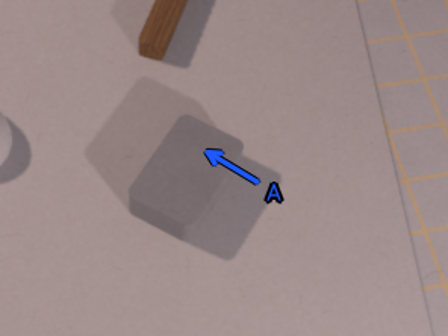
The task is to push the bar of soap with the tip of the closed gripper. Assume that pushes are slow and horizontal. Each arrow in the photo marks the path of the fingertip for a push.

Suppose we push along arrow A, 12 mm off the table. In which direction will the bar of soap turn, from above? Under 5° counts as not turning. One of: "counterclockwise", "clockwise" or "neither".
counterclockwise
